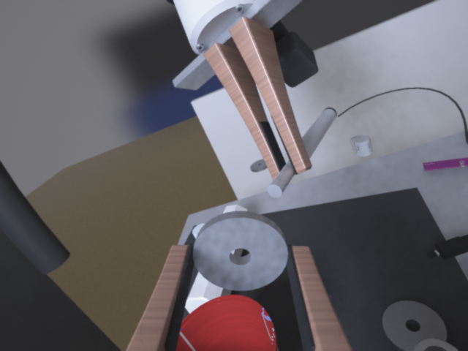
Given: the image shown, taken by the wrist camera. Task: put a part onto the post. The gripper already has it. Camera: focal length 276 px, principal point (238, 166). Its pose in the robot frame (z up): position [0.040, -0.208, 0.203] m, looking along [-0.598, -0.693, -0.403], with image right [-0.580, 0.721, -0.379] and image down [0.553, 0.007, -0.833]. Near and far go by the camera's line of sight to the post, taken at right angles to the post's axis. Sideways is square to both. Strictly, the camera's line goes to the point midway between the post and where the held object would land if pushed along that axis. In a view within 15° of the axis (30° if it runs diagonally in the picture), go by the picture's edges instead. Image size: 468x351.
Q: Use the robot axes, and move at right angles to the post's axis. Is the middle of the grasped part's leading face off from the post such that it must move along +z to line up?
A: Yes

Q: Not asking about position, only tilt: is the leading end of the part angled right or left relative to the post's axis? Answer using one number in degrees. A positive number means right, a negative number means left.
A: -22

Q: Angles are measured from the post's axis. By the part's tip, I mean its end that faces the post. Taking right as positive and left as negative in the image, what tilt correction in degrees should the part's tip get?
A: 22°

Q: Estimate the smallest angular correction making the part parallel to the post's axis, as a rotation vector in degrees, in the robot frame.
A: [5, -6, -25]

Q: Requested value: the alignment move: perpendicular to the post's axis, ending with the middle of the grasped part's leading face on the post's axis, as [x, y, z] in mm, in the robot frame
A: [0.2, -1.7, 1.3]

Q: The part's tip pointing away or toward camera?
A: away

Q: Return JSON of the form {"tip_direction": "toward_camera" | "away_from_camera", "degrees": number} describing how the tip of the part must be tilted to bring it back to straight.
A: {"tip_direction": "toward_camera", "degrees": 14}

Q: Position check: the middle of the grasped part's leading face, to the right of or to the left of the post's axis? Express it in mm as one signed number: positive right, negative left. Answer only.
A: 2.1

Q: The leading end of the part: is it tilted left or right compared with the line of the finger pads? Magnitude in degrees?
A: 0 degrees
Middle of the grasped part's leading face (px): (240, 248)
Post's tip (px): (274, 191)
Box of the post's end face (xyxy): [267, 184, 281, 197]
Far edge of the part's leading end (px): (223, 279)
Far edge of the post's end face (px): (271, 196)
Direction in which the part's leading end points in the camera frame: [0.01, -0.42, 0.91]
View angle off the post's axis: 37 degrees
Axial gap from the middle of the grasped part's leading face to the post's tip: 43.4 mm
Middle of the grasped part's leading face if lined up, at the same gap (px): (235, 245)
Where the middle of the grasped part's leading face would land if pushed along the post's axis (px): (278, 193)
